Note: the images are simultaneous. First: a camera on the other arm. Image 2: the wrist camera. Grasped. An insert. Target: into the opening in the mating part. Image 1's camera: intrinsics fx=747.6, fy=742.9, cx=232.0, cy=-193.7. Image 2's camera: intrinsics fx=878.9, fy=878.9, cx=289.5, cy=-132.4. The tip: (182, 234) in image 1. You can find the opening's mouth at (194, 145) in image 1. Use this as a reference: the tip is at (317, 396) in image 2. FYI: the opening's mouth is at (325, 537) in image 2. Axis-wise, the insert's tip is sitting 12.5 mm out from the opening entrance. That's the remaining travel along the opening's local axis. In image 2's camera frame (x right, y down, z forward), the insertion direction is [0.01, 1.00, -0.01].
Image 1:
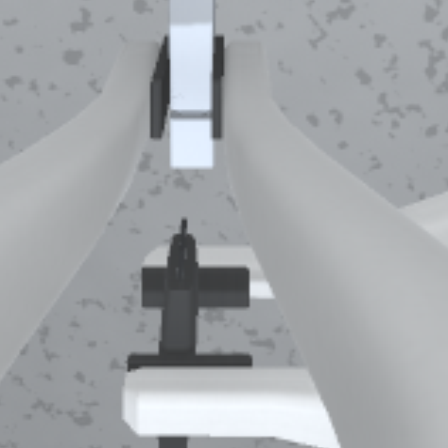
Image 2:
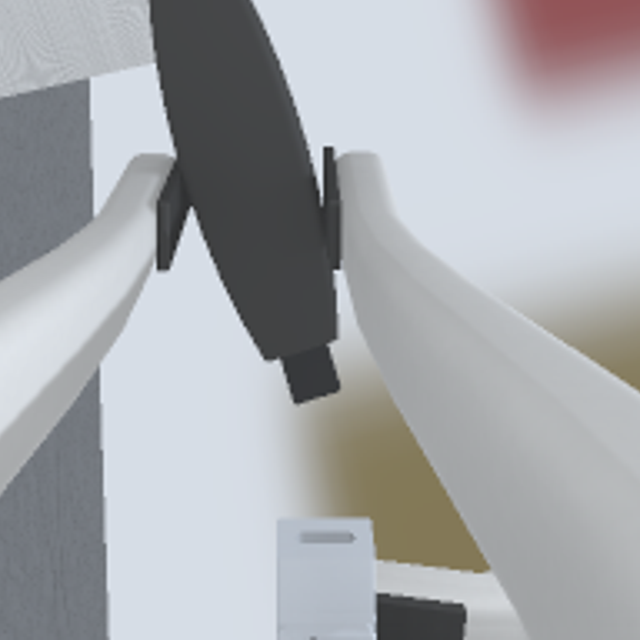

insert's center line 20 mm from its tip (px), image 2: (256, 195)
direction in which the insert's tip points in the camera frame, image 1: [0.06, -0.91, -0.41]
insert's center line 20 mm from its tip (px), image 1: (178, 331)
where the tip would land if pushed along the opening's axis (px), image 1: (182, 142)

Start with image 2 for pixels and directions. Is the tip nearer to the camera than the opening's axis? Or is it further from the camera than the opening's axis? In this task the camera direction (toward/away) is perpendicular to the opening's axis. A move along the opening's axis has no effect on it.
further

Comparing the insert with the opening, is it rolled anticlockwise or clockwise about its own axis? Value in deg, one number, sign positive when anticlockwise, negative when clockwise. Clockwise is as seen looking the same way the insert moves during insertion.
0
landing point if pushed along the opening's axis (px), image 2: (318, 526)

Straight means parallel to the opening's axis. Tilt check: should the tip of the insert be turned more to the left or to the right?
left

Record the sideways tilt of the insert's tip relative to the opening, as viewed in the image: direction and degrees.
Right, 17°

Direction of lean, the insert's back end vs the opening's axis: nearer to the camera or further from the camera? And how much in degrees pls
3° further

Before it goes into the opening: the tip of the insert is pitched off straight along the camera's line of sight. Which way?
Toward the lens
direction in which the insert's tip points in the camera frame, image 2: [0.30, 0.95, -0.07]
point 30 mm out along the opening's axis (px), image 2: (321, 222)
